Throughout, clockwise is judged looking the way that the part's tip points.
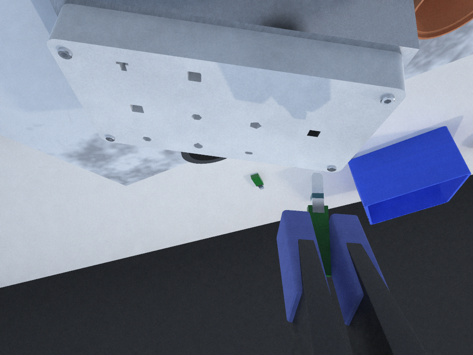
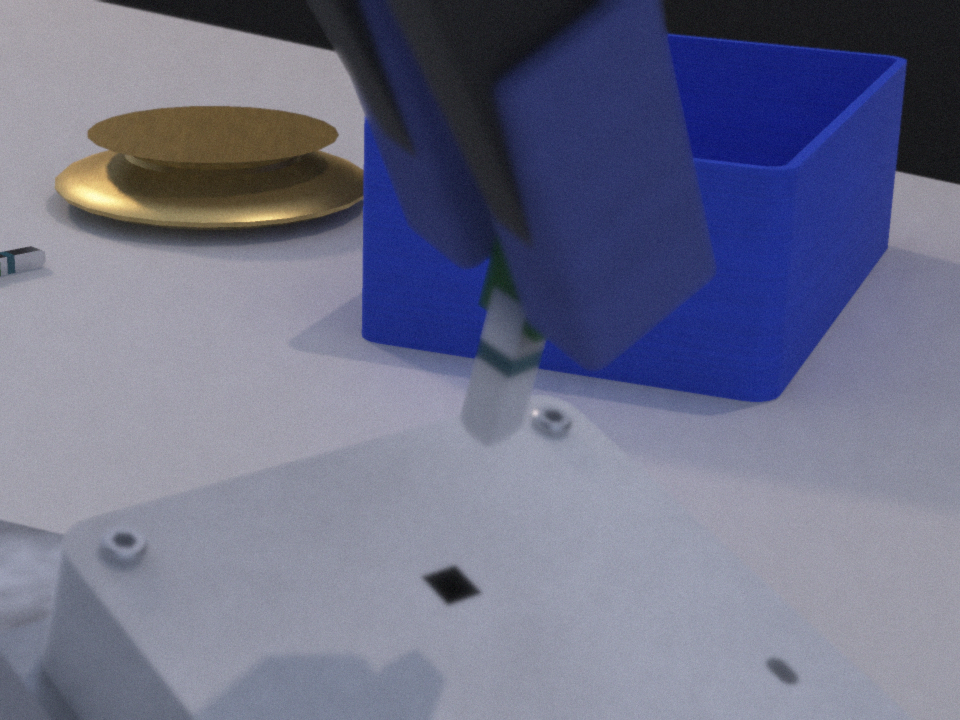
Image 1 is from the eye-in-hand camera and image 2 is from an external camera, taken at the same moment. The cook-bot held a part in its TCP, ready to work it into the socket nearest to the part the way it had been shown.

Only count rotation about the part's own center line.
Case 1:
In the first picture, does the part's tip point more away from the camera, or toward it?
Away
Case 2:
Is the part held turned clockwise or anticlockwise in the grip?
Anticlockwise
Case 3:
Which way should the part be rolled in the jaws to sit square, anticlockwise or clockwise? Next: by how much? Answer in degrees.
Clockwise, 7°
